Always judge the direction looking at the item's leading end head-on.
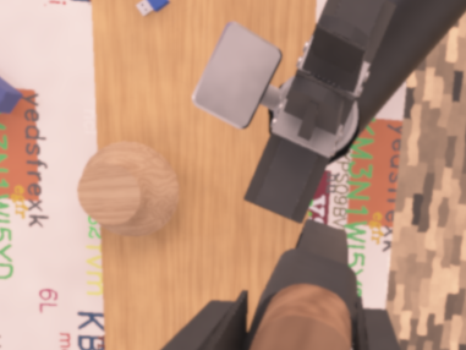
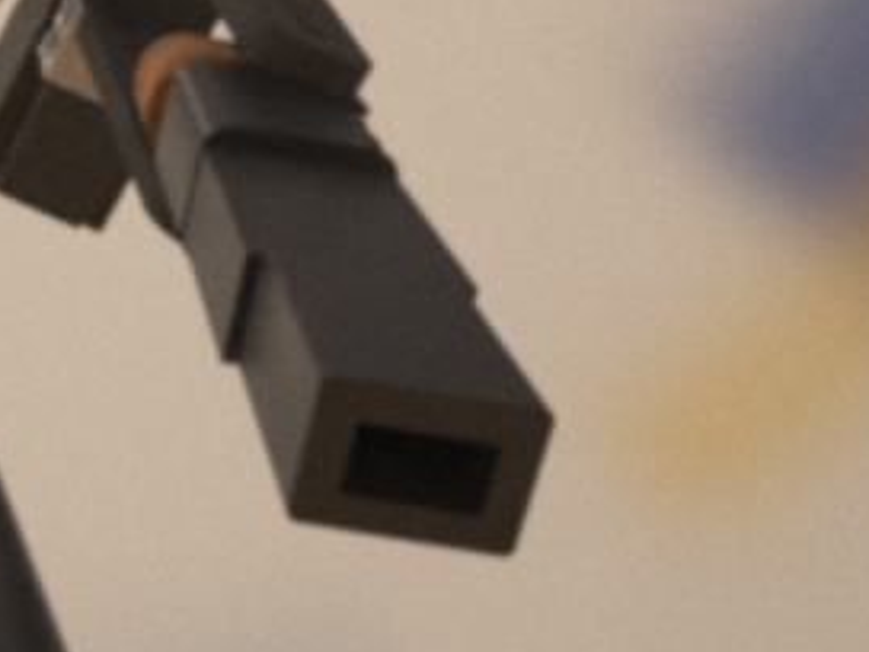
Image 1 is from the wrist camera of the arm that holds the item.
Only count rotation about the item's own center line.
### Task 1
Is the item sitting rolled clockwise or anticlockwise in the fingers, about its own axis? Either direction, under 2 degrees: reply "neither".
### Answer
Anticlockwise
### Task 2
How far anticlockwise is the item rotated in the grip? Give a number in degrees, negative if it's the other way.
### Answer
16.6
